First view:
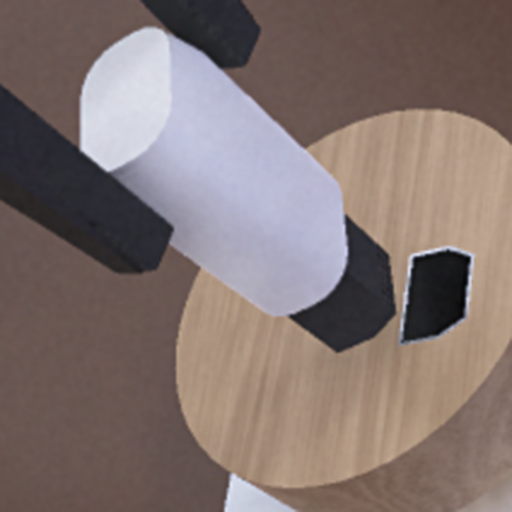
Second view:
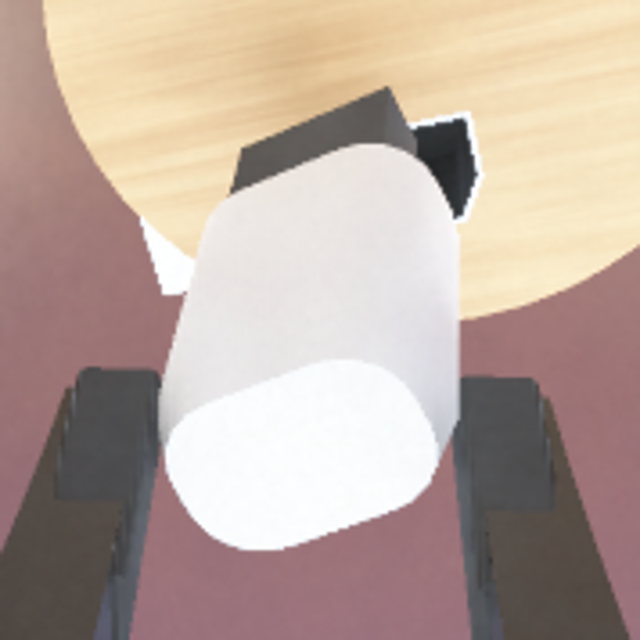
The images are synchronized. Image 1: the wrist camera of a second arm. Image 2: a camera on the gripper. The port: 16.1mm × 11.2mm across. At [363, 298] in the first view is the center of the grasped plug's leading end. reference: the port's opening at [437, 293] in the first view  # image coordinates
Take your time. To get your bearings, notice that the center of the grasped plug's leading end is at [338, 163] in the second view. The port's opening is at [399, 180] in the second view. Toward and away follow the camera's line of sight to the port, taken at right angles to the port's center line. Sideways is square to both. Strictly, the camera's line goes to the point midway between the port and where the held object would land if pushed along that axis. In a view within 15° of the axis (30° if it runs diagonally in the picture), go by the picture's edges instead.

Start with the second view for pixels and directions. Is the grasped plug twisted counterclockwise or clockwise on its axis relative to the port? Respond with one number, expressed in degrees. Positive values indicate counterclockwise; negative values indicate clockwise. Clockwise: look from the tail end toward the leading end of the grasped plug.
13.1
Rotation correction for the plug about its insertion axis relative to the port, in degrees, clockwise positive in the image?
+13.1
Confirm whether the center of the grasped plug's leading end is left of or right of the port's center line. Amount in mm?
left, 6 mm
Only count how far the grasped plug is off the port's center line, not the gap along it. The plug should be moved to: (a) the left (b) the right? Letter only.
b
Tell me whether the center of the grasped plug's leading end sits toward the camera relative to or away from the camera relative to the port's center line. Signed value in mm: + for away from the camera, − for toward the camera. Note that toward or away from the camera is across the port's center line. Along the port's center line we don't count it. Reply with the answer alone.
-6
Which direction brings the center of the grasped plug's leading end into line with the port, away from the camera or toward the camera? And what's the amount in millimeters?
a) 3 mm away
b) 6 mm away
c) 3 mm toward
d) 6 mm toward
b
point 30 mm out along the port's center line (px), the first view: [327, 177]
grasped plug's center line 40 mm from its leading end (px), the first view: [179, 144]
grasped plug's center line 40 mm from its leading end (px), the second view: [309, 389]
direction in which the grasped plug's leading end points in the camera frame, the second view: [0.08, -0.46, 0.88]
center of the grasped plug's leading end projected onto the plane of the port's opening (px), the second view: [339, 126]
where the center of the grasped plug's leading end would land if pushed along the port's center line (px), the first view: [394, 326]
